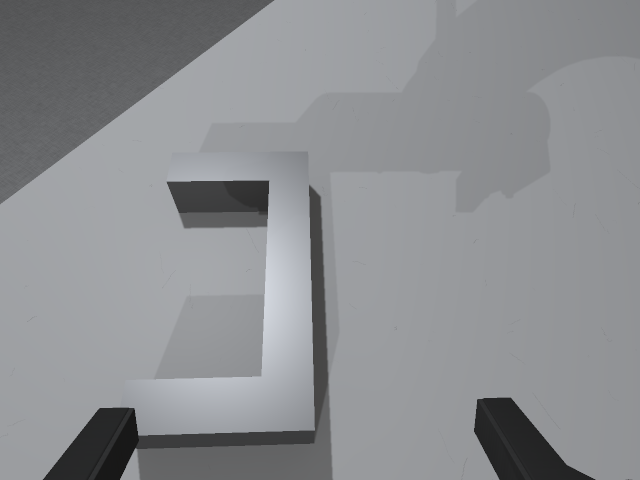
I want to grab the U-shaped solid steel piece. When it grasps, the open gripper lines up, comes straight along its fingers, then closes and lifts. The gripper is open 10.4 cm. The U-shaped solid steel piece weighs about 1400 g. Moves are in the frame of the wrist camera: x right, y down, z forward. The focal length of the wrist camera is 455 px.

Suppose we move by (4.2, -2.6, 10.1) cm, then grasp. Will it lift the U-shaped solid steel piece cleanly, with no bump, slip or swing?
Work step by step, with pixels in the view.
Open fingertips: (293, 297) and (488, 293)
Their height above the table: 1.0 cm
Way in: a finger hits the U-shaped solid steel piece at (269, 342).
Answer: No.

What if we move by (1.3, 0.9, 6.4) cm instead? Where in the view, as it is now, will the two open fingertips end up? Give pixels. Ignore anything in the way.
(225, 386) and (456, 381)

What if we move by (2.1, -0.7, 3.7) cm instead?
(229, 365) and (495, 359)

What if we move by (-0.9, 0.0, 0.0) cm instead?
(107, 424) and (445, 414)

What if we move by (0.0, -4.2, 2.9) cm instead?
(169, 278) and (448, 273)

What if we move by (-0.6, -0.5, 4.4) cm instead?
(165, 366) and (422, 360)

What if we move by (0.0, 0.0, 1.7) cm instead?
(157, 404) and (458, 396)

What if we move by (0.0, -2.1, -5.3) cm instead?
(25, 425) and (566, 411)
